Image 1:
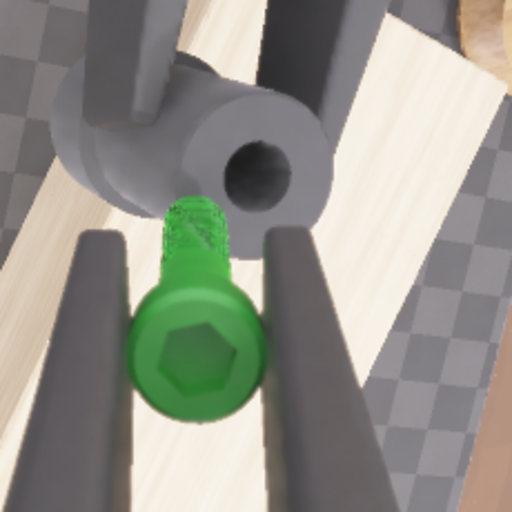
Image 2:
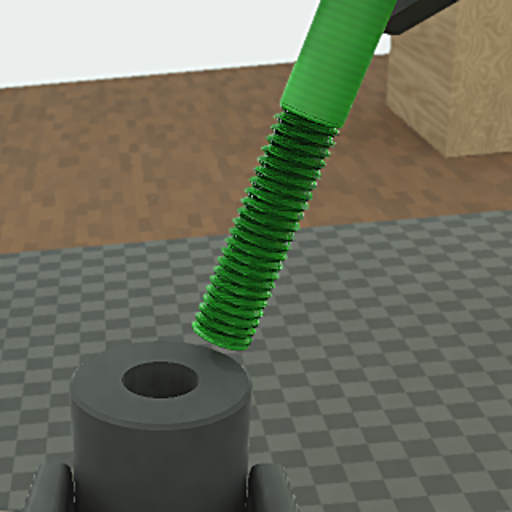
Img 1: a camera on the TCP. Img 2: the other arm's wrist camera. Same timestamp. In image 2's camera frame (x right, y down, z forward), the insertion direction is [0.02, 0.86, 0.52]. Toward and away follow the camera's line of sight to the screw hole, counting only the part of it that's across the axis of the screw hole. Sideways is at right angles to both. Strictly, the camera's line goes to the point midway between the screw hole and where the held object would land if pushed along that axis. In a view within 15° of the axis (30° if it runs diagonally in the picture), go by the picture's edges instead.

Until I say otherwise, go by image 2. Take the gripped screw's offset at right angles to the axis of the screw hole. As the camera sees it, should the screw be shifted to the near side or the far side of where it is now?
the near side
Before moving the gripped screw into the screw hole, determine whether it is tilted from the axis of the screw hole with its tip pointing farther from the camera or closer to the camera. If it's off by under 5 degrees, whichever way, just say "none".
Closer
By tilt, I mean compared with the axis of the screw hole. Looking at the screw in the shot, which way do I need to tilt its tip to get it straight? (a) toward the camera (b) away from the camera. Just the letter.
b
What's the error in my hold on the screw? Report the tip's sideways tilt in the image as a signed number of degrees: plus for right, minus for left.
-20°
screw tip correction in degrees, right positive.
20
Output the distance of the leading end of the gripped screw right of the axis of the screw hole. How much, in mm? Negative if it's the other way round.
5.4
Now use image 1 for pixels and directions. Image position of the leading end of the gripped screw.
[194, 225]
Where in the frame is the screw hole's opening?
[257, 177]
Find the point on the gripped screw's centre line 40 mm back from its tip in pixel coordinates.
[196, 354]
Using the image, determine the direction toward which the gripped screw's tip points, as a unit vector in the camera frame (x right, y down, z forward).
[0.04, -0.19, 0.98]
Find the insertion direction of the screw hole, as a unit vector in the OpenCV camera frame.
[-0.31, -0.19, 0.93]
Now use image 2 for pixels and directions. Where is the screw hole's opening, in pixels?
[160, 379]
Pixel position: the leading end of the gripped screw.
[219, 337]
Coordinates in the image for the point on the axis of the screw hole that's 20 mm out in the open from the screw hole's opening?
[161, 159]
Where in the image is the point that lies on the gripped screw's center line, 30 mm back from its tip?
[353, 13]
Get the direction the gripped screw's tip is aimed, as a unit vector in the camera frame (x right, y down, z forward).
[-0.33, 0.85, 0.42]
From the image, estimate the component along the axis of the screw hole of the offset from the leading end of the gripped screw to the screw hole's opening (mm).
1.5 mm
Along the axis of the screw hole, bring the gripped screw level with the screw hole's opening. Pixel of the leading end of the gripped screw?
[219, 351]
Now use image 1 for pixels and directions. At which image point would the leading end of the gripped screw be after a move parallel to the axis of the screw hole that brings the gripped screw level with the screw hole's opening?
[189, 222]
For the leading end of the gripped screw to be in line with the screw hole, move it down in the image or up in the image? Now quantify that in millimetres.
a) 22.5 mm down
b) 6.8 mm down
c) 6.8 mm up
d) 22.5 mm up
c
